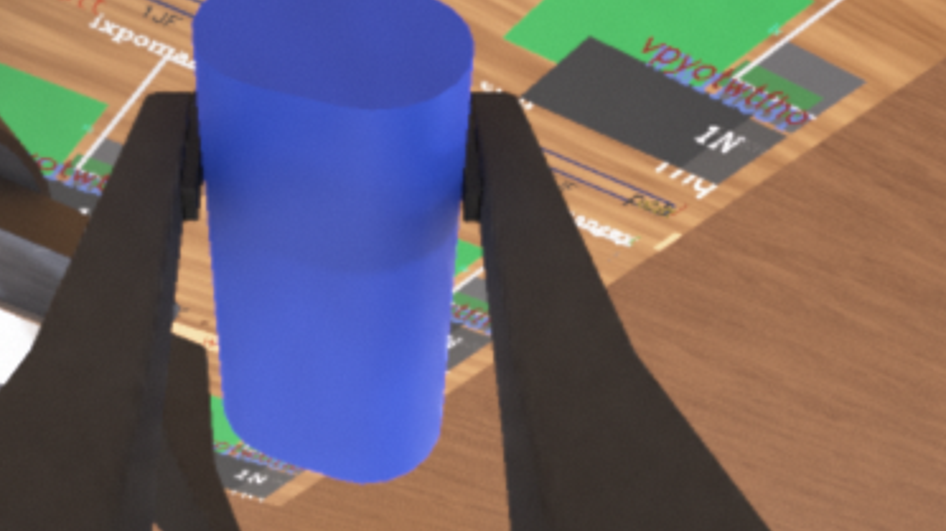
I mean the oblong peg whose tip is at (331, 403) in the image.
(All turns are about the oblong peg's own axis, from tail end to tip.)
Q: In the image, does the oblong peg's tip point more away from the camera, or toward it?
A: Away
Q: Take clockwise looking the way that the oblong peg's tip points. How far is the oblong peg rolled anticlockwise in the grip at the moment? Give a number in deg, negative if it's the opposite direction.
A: -20.0
